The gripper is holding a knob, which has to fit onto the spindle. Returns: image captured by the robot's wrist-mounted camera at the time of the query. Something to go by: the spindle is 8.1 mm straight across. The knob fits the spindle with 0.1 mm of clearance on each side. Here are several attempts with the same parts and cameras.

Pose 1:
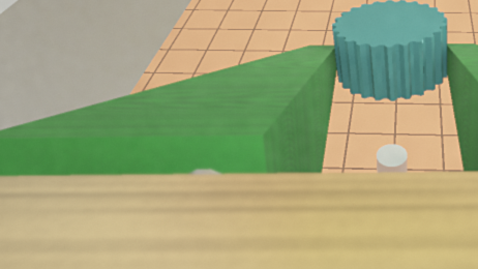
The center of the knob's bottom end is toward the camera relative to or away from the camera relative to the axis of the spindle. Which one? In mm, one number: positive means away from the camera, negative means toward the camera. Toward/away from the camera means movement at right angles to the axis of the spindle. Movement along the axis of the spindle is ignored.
1

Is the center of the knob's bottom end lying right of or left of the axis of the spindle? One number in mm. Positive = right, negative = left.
0

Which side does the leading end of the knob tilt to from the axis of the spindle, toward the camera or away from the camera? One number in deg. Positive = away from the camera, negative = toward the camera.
-8

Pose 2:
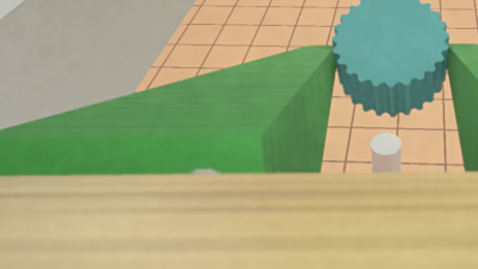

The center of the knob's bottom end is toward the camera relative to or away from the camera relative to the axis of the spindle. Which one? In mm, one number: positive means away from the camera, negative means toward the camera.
1

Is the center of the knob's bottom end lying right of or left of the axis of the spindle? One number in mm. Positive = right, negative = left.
2

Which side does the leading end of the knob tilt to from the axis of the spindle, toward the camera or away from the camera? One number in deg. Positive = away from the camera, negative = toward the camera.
19

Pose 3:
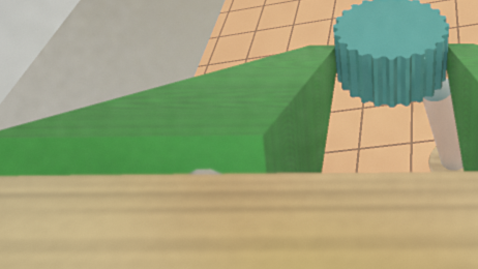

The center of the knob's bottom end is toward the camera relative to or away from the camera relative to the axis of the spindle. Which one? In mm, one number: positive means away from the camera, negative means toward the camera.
2

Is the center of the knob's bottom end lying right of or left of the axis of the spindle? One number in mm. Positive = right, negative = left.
-9

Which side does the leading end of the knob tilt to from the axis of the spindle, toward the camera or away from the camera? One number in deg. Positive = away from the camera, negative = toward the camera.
-5

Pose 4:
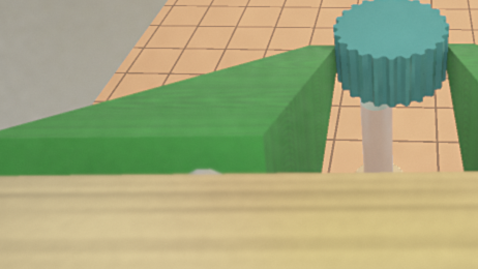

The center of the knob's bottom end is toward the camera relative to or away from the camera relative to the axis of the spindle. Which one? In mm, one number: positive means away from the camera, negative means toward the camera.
-2

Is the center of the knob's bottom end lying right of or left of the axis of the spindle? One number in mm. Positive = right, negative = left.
4

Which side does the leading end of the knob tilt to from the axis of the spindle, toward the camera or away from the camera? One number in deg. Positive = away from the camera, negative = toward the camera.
0

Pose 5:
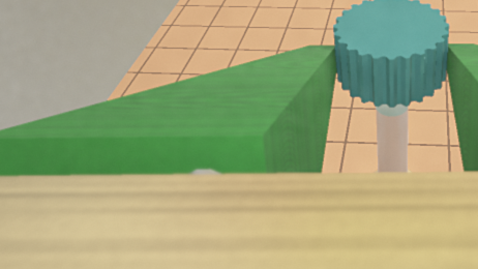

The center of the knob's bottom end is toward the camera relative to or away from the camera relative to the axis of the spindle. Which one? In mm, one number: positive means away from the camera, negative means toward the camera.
0

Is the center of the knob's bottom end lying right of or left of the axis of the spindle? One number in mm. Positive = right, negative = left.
0

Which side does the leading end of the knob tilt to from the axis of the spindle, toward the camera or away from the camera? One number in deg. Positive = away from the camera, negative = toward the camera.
0

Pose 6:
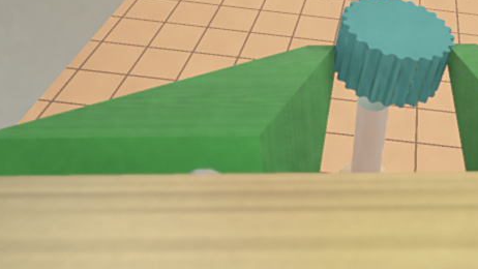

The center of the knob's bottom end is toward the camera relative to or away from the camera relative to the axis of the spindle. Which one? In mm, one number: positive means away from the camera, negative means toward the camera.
0

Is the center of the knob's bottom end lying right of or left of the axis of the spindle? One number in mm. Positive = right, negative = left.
2

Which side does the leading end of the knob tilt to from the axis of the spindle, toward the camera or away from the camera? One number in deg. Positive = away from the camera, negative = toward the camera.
-2

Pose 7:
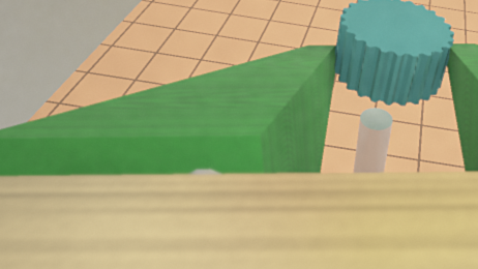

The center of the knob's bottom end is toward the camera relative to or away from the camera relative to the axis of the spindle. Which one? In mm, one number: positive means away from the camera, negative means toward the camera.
3

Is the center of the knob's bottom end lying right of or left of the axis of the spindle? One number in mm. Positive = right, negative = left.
1

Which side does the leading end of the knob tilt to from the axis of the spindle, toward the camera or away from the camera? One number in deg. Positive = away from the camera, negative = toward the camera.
-3

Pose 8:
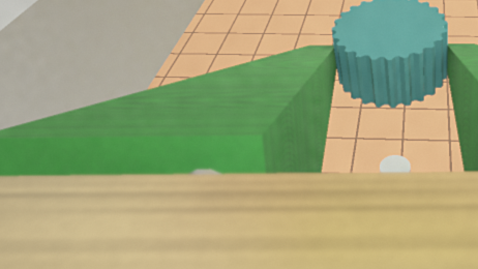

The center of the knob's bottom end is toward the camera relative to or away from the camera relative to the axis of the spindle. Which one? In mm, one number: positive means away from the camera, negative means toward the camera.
4

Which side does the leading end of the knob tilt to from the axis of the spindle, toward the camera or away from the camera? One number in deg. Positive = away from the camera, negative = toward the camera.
0
